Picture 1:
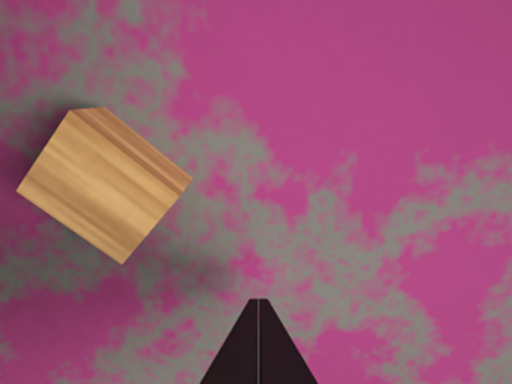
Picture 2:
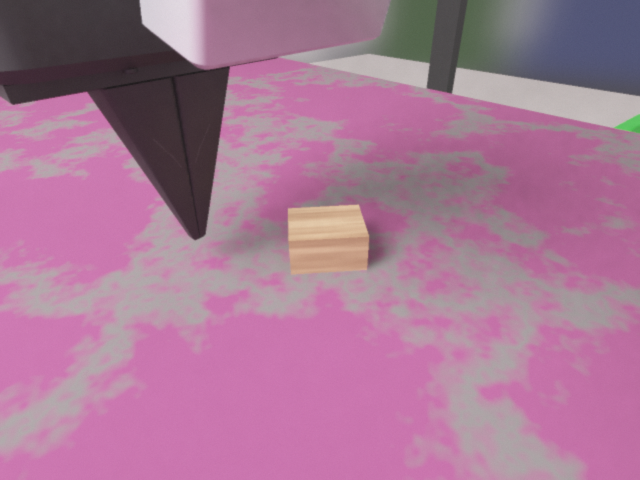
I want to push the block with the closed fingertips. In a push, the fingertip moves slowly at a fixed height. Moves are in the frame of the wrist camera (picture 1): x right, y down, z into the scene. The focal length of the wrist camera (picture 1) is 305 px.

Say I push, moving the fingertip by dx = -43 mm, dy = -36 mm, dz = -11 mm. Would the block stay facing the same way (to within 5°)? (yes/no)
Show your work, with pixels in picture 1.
The push goes from (258, 302) to (128, 205).
In picture 1, it goes mostly left.
The center of mass is at (112, 184). Projected to the push's height, it's at (105, 188).
The push's line passes through the center of mass.
Pushing left, through the center of mass, slides it with almost no turn.
Answer: yes

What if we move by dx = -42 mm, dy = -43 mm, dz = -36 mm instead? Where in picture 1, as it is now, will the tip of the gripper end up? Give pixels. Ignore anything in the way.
(89, 179)

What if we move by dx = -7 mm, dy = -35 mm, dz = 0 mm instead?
(240, 207)

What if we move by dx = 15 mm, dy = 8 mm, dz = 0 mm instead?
(300, 323)
